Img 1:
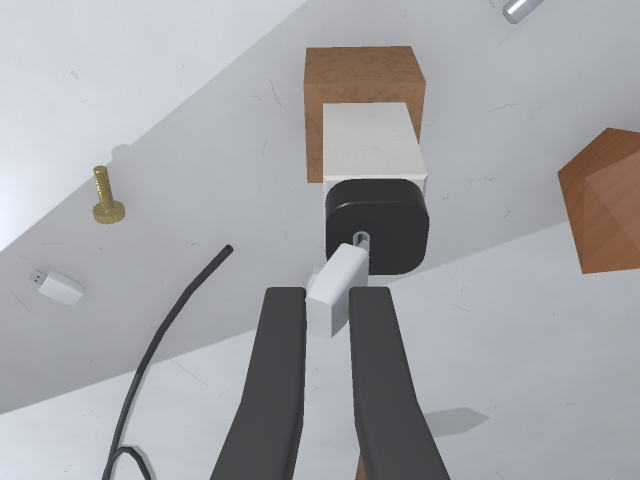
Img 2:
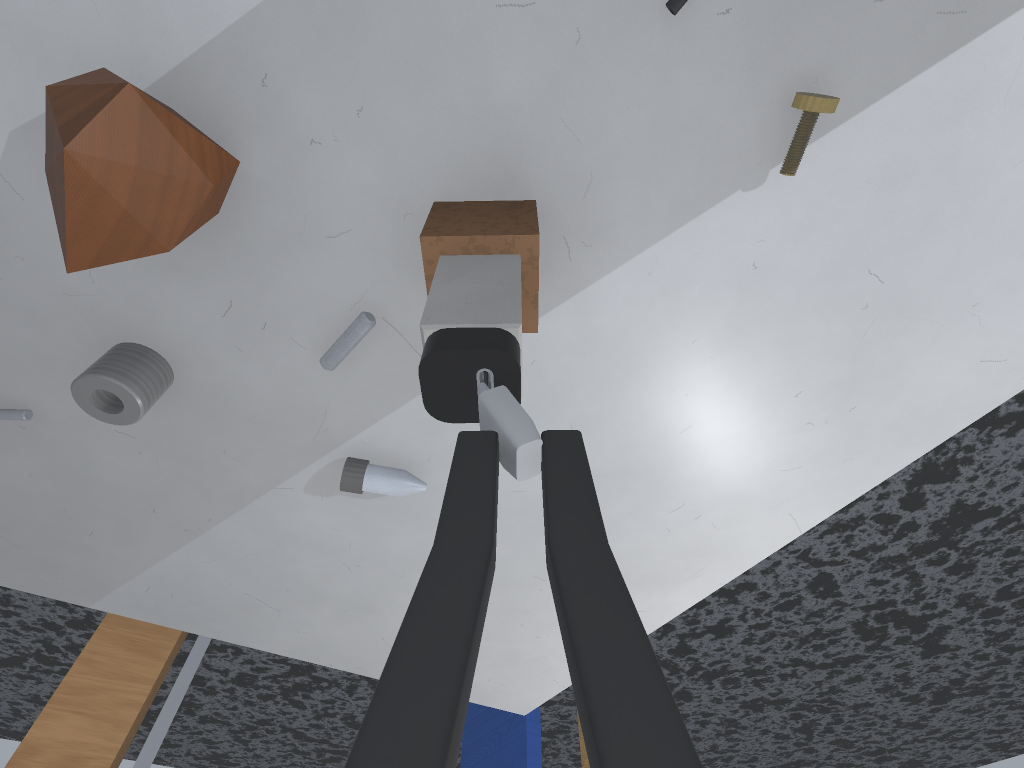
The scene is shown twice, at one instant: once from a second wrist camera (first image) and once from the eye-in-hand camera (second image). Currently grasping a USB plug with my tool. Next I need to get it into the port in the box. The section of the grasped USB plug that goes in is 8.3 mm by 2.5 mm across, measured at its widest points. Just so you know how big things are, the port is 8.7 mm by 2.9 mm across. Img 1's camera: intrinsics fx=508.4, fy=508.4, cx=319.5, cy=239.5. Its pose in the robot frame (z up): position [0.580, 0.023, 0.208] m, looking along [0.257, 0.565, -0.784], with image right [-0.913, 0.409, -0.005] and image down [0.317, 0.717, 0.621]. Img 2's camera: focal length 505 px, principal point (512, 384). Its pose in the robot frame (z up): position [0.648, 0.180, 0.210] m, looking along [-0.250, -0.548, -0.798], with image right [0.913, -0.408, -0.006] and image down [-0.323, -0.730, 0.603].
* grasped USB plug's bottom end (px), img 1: (365, 252)
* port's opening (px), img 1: (361, 246)
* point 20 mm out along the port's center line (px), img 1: (365, 298)
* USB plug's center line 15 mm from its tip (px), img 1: (341, 286)
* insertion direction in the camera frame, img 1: [0.01, -0.62, 0.78]
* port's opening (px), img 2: (485, 384)
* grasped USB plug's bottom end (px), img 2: (481, 394)
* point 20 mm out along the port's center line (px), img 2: (481, 434)
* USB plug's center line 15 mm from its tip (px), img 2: (506, 428)
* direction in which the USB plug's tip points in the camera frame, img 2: [-0.44, -0.55, 0.71]
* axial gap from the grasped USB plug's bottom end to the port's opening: 3.4 mm
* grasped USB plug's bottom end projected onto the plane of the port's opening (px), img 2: (482, 386)
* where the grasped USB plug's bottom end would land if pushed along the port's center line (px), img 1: (364, 243)

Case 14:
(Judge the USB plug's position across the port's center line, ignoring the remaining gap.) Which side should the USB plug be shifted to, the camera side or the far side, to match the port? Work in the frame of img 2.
The camera side, 0.9 mm.

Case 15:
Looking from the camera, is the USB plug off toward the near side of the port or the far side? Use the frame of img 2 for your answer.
Far side

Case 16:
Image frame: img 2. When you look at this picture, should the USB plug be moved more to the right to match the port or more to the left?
right

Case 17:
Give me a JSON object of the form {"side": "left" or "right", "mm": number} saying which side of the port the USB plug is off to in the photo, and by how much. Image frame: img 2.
{"side": "left", "mm": 0.8}

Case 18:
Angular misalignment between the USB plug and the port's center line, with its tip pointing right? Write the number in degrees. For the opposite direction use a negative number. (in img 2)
-26.7

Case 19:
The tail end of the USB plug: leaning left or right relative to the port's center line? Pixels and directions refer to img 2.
right

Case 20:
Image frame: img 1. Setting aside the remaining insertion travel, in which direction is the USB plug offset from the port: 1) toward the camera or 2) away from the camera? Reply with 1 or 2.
1

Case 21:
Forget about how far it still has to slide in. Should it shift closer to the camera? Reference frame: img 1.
No
